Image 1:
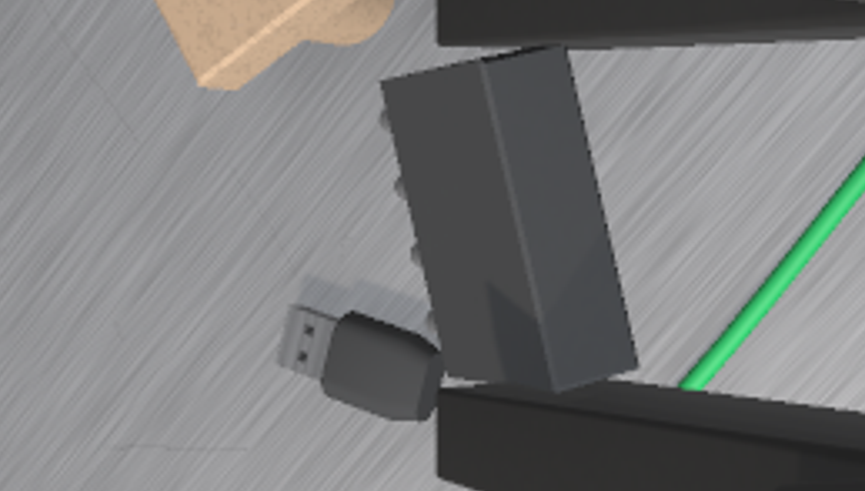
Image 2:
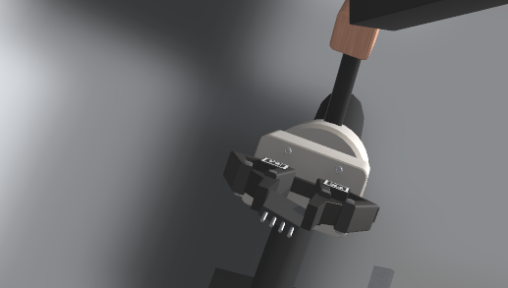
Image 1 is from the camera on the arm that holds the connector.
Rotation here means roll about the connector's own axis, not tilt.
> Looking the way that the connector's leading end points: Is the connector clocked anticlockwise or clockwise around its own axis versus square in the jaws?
Anticlockwise
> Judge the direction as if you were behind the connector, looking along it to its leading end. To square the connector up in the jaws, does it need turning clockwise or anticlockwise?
Clockwise
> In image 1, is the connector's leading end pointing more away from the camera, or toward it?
Away
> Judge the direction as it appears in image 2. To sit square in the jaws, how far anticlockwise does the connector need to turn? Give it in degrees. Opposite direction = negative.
12.7
